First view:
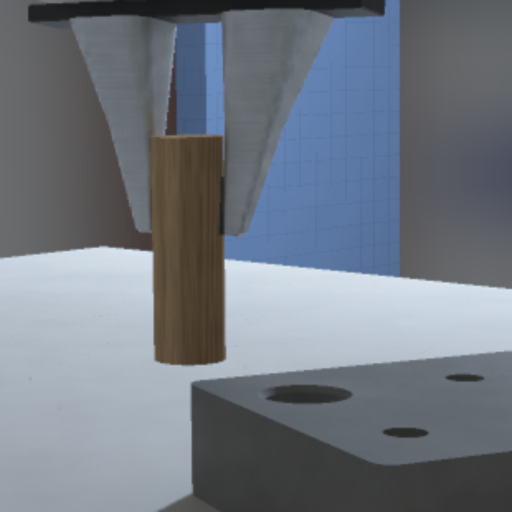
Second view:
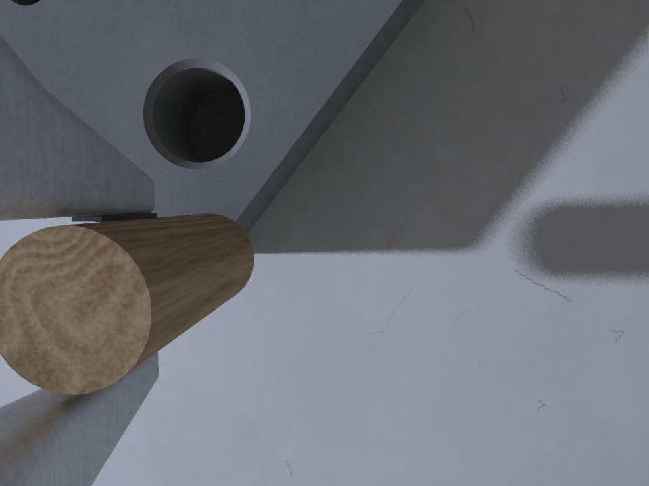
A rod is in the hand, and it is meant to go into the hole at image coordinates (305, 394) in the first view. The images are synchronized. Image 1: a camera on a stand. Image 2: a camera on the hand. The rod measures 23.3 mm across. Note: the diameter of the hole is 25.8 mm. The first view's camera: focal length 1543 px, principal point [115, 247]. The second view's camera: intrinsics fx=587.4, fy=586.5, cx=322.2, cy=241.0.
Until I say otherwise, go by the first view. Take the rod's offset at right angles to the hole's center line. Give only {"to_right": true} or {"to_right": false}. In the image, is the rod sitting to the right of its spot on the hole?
{"to_right": false}

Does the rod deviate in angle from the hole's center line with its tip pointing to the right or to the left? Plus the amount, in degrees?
0.0°

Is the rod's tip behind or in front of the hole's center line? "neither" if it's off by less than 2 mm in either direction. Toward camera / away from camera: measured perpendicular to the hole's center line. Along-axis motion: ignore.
Behind
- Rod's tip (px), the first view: [190, 358]
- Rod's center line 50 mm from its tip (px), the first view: [188, 205]
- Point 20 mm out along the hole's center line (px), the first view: [305, 331]
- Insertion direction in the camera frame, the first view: [0.02, 0.99, 0.11]
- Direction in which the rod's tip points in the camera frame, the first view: [0.02, 0.99, 0.11]
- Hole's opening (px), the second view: [196, 114]
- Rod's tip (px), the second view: [209, 258]
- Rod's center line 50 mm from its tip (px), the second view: [132, 286]
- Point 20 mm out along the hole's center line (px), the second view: [172, 101]
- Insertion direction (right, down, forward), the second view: [0.07, -0.07, 0.99]
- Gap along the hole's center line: 9.2 mm
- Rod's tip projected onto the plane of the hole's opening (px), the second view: [218, 255]
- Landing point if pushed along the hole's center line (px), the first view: [190, 386]
